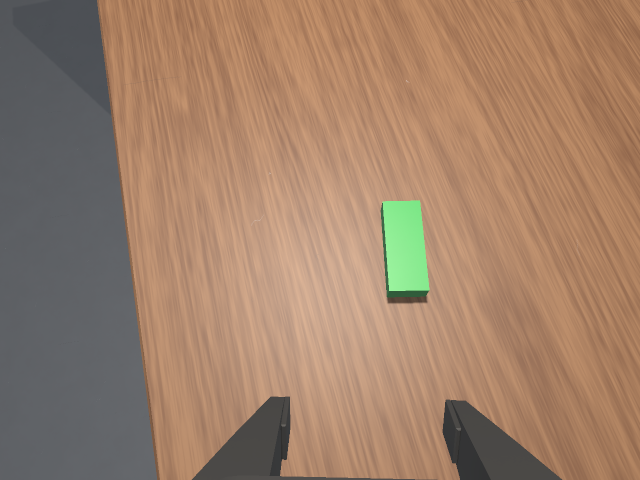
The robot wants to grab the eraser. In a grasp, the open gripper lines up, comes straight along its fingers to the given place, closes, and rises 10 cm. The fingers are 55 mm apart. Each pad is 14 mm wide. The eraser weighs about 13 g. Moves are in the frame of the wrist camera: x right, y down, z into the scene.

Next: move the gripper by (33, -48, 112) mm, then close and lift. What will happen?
It's held firmly, and lifts cleanly.

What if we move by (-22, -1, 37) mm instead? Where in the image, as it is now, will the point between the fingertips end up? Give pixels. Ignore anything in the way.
(307, 383)

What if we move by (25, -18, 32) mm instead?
(420, 345)

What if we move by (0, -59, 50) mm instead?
(356, 247)

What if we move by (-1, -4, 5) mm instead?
(362, 397)

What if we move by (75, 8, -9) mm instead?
(588, 446)

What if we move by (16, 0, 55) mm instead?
(389, 374)

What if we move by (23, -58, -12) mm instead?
(439, 253)

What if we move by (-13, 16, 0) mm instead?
(329, 459)
